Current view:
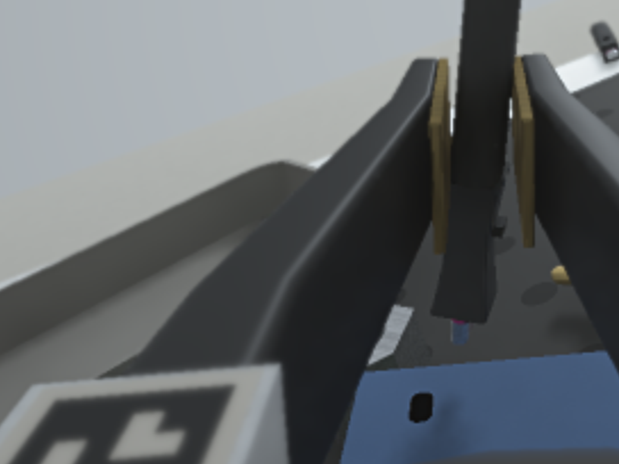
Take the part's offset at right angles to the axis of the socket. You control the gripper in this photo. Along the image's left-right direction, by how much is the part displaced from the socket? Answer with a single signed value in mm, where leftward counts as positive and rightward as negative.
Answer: -8.1 mm

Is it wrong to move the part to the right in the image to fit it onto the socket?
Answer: Yes

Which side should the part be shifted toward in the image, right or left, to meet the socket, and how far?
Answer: Left, 8.1 mm

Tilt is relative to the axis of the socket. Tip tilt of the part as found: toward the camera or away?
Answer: As found, the tip is tilted 6° away from the camera.

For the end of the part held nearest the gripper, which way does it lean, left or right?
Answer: right

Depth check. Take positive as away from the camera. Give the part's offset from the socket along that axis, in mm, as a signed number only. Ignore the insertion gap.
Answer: +9.7

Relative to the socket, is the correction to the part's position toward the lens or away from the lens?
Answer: Toward the lens

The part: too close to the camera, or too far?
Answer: Too far

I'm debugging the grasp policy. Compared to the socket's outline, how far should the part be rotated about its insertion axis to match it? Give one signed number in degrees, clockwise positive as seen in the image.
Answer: -13°

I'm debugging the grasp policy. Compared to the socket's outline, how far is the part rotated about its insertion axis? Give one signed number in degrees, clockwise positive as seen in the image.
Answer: 13°

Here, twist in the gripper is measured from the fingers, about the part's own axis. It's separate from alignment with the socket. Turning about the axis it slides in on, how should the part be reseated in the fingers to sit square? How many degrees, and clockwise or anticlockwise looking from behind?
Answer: 14 degrees anticlockwise

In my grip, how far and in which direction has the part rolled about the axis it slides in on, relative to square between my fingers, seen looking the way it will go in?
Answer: 14° clockwise

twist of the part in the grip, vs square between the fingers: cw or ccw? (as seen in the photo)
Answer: cw
